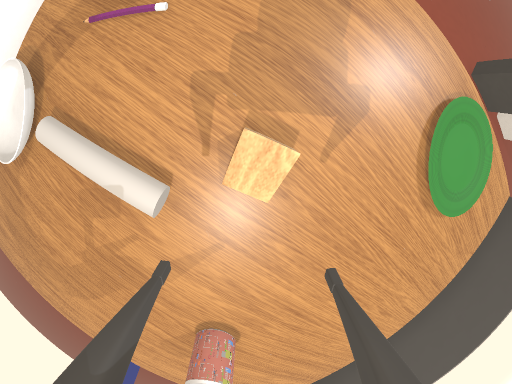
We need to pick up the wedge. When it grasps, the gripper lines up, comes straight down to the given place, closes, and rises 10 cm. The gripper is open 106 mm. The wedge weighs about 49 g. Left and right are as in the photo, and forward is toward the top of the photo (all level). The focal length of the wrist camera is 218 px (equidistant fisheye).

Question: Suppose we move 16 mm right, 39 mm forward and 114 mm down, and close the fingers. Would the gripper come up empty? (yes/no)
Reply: no

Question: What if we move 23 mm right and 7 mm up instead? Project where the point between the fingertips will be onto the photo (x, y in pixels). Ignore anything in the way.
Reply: (283, 278)

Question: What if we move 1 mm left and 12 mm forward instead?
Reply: (245, 257)

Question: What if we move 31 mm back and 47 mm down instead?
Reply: (249, 265)

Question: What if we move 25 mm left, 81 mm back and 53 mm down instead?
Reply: (227, 298)

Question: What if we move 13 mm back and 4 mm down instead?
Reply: (248, 282)

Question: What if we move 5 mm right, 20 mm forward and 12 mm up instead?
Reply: (255, 258)

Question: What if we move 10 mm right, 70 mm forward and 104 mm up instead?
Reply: (303, 378)

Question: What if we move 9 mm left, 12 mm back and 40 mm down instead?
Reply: (238, 253)
